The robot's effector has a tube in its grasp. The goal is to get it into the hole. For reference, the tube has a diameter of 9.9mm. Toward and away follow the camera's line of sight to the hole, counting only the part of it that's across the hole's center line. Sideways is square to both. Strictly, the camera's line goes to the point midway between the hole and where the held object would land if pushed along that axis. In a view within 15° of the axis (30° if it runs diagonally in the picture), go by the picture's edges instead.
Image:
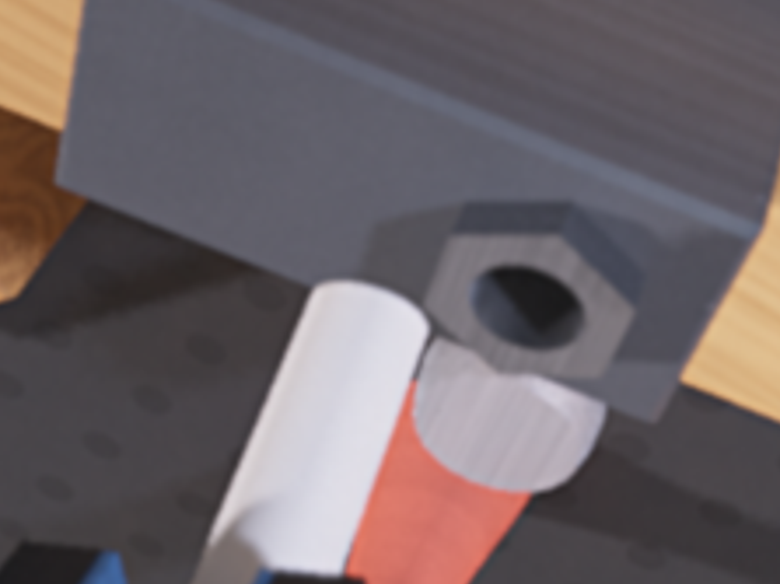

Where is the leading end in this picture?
(369, 315)
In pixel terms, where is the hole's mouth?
(527, 308)
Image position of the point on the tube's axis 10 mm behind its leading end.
(327, 423)
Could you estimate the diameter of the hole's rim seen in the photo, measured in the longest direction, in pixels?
122
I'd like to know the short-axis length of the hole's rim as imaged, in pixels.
81
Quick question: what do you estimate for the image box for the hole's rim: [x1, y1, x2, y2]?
[469, 264, 586, 351]
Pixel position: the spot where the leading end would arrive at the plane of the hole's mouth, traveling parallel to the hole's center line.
(421, 212)
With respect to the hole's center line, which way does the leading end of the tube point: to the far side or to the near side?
Near side
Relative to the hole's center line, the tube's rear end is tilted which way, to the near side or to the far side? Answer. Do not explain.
Far side
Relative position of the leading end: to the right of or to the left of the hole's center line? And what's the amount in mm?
12.5 mm left
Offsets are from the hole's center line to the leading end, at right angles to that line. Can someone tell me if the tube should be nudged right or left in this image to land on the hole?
It should be nudged right.
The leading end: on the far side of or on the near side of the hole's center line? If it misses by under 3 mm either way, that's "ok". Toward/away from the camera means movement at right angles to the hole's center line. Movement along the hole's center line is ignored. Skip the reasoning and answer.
Near side
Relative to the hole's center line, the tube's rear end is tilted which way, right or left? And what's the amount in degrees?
4.3° right
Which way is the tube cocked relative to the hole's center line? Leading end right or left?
Left
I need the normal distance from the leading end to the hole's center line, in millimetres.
14.0
